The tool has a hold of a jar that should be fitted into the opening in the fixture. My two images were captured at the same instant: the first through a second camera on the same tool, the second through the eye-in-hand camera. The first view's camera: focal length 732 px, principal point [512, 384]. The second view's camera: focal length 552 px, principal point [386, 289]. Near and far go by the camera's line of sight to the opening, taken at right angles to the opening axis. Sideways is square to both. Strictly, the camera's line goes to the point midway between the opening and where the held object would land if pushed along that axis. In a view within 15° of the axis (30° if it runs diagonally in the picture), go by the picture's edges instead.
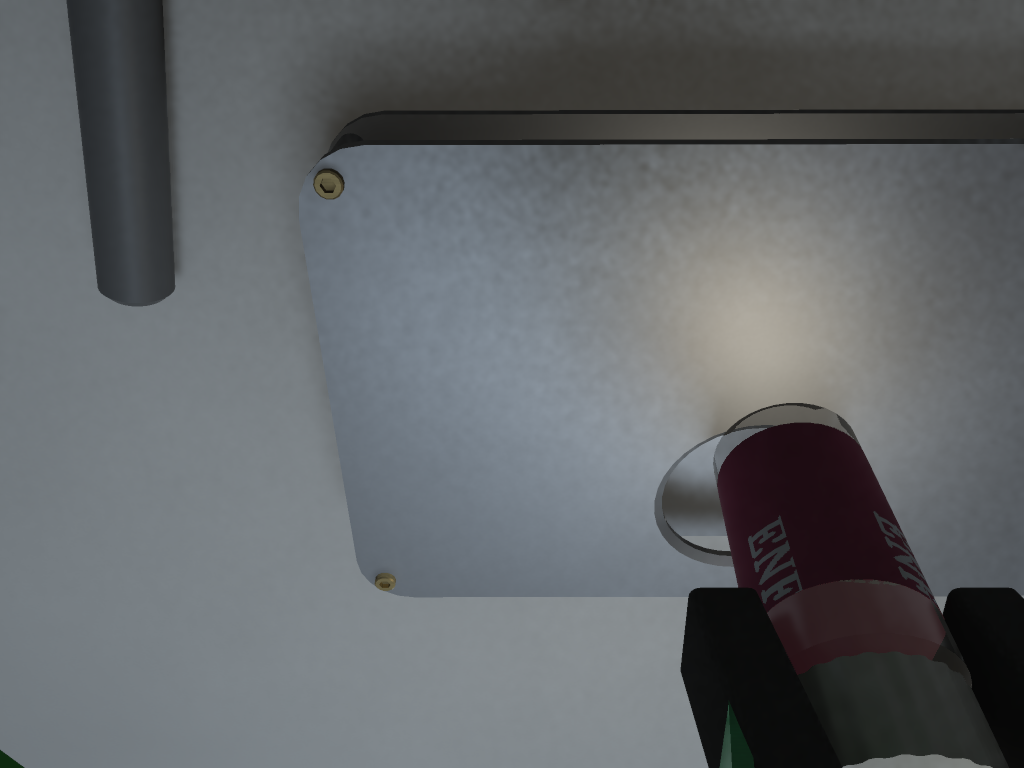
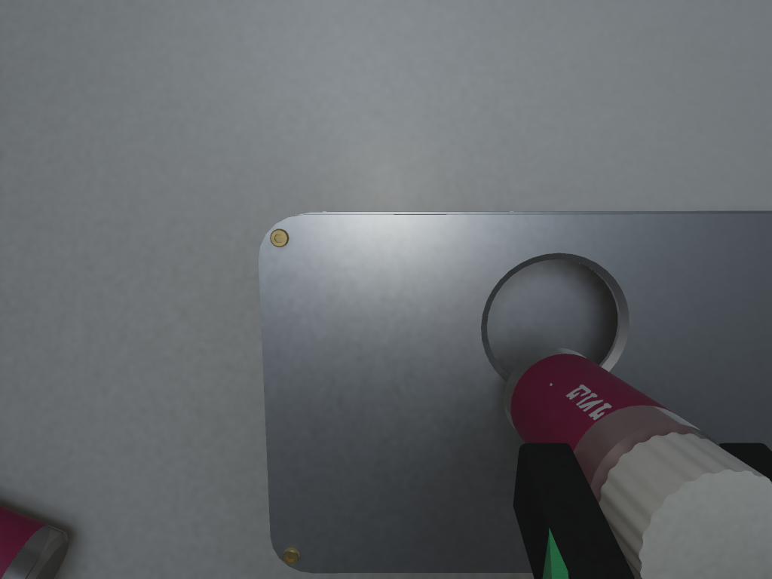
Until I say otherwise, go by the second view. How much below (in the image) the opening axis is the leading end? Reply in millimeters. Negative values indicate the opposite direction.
16

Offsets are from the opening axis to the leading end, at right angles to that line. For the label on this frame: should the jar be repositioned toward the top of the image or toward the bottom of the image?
Top

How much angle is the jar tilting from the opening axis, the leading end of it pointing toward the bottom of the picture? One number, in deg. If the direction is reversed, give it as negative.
1

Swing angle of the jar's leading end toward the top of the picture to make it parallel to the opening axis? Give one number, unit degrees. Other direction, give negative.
1

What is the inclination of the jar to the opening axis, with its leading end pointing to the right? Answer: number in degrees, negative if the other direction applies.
-5

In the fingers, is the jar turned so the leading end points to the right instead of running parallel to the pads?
No
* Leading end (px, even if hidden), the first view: [781, 451]
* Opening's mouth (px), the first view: [749, 500]
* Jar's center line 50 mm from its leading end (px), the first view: [870, 712]
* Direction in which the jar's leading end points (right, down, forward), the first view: [0.09, -0.56, 0.82]
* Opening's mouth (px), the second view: [555, 326]
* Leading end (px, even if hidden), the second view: [549, 393]
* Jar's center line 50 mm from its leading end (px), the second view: [669, 502]
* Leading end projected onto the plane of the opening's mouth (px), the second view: [544, 387]
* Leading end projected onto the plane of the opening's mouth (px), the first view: [774, 436]

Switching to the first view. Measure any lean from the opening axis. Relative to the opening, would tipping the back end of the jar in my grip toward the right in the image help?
Yes

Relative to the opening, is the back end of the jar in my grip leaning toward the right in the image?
No
